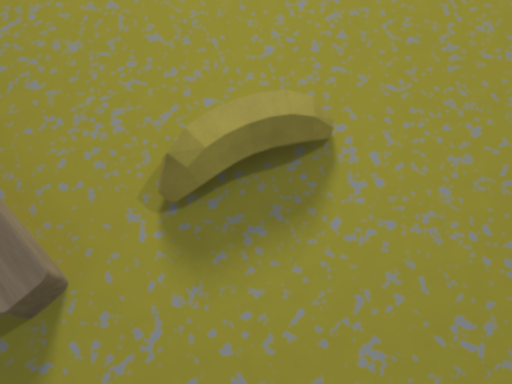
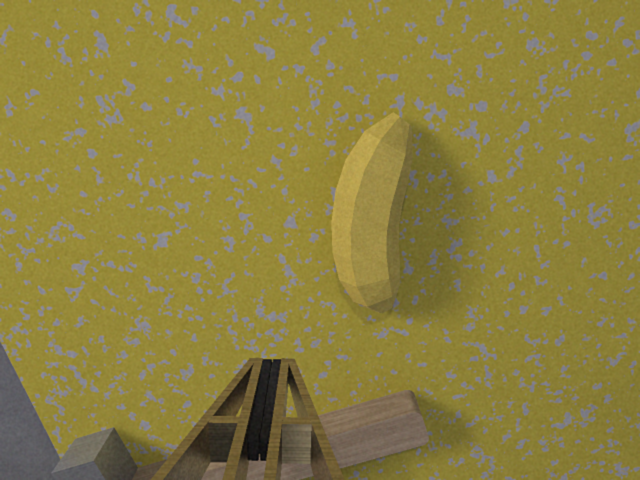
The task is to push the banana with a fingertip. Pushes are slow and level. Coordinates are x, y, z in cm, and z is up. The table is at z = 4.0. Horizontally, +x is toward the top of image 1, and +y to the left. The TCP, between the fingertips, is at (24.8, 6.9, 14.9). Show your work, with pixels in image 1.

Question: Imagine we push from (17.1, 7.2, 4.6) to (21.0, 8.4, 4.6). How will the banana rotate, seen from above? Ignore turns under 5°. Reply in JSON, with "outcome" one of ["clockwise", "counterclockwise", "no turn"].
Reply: Center of mass: (243, 135)
Path: (169, 231) to (154, 159)
Looking along the push, its line passes 4.7 cm left of the center of mass.
Pushing on the left turns it clockwise.
Answer: {"outcome": "clockwise"}
